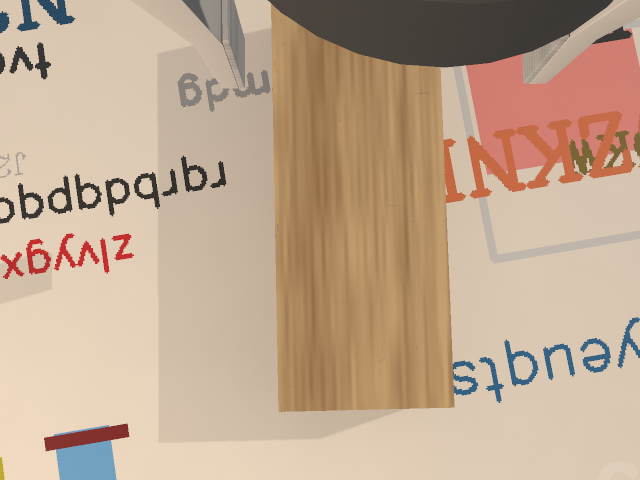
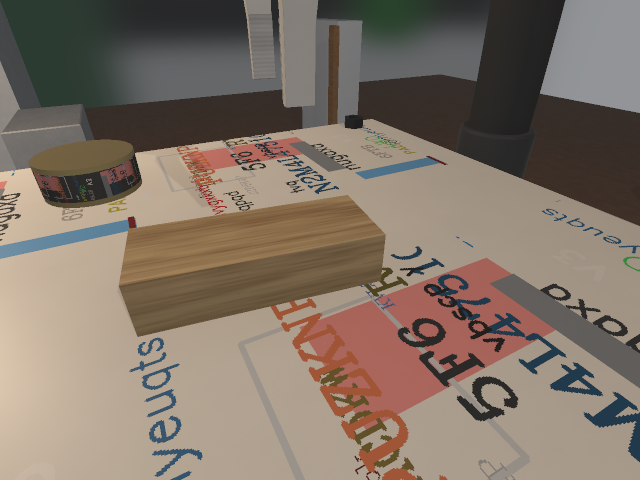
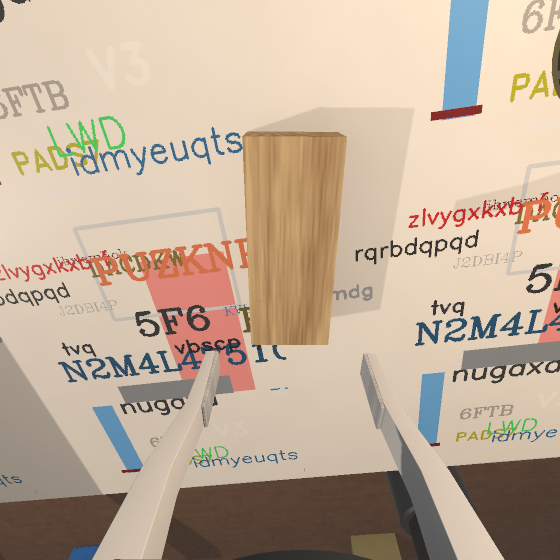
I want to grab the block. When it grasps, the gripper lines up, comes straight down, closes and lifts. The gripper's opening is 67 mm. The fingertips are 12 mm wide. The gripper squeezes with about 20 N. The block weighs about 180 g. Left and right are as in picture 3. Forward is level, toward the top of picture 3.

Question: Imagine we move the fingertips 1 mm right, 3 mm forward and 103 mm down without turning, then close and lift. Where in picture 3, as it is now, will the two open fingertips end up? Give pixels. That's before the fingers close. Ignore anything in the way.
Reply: (243, 263) and (334, 265)

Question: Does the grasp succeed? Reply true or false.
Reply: true

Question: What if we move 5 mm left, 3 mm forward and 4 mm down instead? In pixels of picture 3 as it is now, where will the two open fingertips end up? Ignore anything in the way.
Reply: (209, 351) and (349, 353)

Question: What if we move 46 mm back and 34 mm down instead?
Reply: (234, 380) and (341, 382)

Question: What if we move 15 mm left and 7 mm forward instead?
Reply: (185, 349) and (330, 351)

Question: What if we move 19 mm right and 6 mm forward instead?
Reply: (260, 352) and (404, 354)
